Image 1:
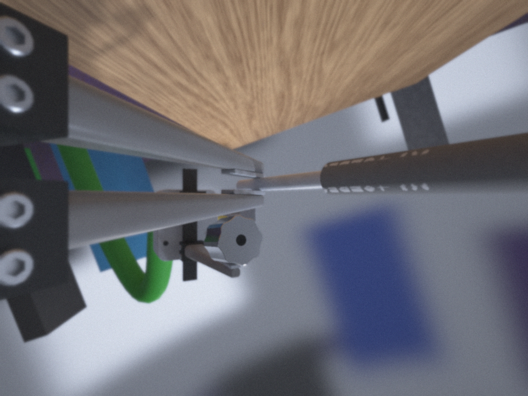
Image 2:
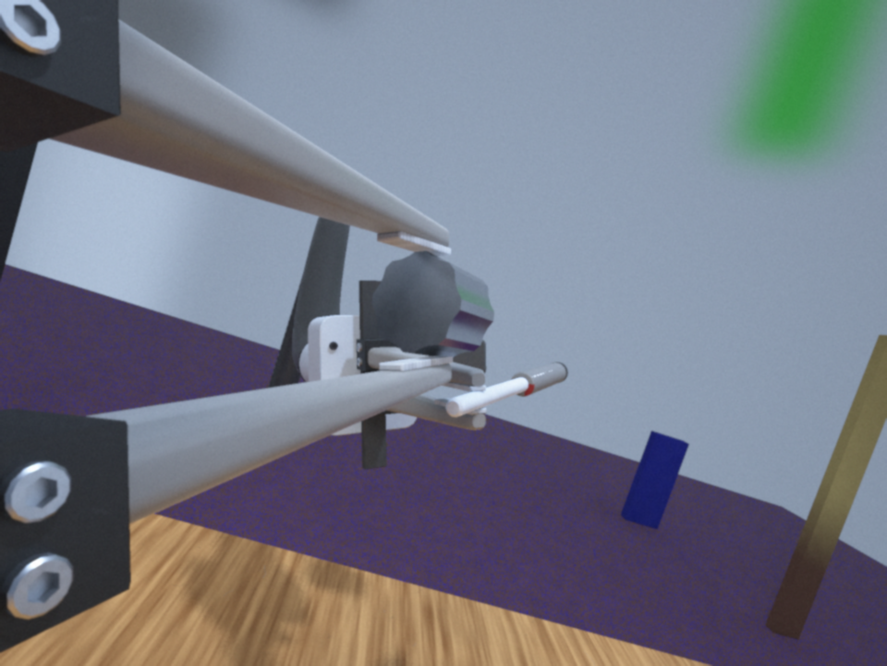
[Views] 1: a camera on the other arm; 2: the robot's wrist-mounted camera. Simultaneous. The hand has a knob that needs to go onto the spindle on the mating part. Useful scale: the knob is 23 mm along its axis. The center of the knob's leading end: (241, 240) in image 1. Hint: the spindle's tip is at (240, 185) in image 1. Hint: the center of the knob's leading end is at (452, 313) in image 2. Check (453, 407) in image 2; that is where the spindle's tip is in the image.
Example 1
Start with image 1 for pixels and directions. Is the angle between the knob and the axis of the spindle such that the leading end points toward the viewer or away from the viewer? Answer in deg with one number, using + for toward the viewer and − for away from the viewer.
1
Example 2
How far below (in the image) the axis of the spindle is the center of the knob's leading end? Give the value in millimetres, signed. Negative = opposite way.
30.1
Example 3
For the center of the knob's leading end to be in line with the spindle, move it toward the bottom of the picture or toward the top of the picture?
Up
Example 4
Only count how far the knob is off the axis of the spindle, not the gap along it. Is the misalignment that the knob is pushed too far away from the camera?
Yes
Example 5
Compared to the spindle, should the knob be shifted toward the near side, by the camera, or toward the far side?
Toward the near side, 6.4 mm.
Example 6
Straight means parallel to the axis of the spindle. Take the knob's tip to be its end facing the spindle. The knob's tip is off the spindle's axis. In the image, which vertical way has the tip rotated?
Up
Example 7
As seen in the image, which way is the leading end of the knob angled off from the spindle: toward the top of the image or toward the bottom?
top
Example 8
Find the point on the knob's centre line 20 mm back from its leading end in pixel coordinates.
(227, 240)
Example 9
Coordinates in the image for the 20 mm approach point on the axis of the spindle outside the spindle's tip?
(226, 187)
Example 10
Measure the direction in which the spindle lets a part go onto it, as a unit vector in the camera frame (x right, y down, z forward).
[0.50, 0.00, -0.87]
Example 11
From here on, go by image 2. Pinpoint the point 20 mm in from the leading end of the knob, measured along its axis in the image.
(420, 303)
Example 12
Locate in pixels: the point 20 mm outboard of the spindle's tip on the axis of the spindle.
(422, 418)
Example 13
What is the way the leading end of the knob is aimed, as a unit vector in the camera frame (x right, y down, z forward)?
[0.47, 0.11, 0.87]
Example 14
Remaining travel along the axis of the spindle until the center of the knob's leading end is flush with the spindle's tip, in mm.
4.6 mm
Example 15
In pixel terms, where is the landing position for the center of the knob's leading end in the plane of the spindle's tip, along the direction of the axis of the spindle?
(458, 313)
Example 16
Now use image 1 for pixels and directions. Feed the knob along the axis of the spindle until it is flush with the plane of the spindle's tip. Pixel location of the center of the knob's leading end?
(244, 241)
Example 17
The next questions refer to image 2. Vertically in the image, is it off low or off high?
High
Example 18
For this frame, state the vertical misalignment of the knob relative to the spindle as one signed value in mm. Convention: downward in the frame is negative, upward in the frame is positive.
+29.9 mm
